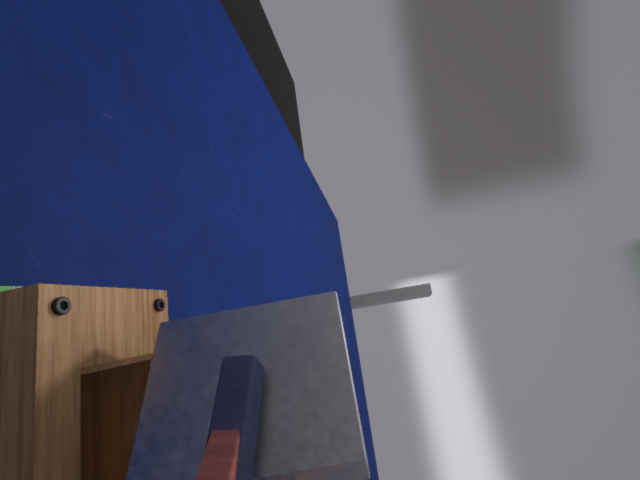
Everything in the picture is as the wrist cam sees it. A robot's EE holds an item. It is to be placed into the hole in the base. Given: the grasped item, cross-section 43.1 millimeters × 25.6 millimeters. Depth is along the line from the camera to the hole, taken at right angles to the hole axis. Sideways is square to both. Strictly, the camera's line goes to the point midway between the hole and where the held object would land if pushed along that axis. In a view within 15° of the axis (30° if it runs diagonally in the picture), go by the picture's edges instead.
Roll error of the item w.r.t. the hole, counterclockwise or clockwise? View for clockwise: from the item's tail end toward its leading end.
clockwise

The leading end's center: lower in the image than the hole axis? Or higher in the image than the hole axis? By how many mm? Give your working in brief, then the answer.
Leading end at (165, 412), hole at (127, 447)
Gap along the axis ≈ 12.5 mm
Pushed straight in, it lands at (126, 417)
Its miss has a component of 31.4 px toward the top of the picture
Scale that way ≈ 4.02 px/mm
Offset = 31.4 / 4.02 = 7.8 mm
So: 7.8 mm higher

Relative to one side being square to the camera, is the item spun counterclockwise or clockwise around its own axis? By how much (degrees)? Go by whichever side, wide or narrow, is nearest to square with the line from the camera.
20 deg clockwise

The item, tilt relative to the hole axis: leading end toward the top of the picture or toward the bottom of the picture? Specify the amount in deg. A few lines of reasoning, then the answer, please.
Leading end at (165, 412)
50 mm back along its center line: (338, 381)
If it were straight, that would be at (336, 390)
The difference has a component of 10.1 px toward the top of the picture
At about 4.03 px/mm, that's 10.1 / 4.03 = 2.5 mm
Its tail end leans asin(2.5 / 50) = 3° that way, so its leading end points toward the bottom of the picture
So: 3 deg down

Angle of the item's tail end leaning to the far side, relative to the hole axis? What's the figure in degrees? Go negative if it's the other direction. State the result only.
+8

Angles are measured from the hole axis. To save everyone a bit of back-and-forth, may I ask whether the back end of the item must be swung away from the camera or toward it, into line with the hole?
Toward

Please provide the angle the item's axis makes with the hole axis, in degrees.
9
